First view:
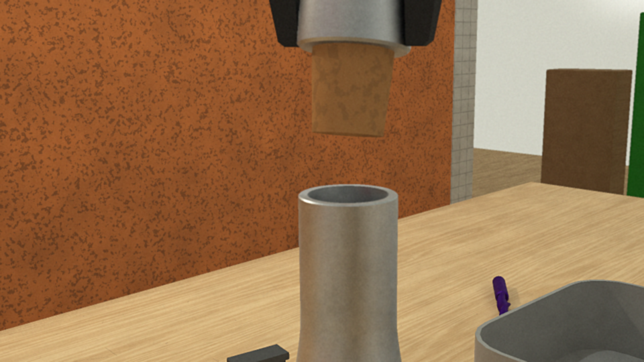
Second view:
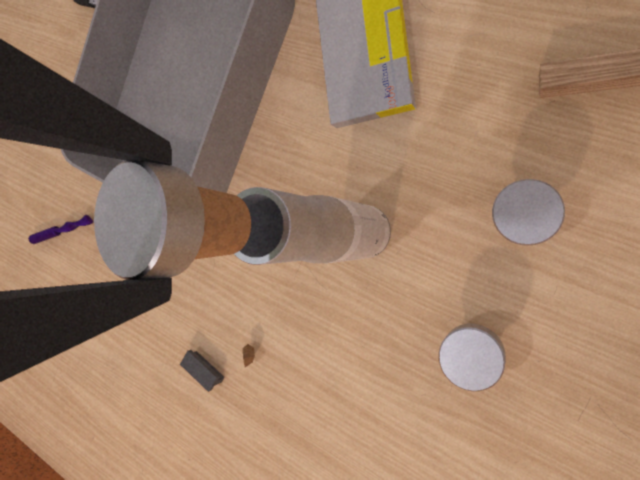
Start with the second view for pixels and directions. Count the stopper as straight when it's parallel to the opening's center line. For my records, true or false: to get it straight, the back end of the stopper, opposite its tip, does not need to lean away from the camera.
True
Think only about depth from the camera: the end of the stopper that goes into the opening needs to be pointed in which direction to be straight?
Away from the camera
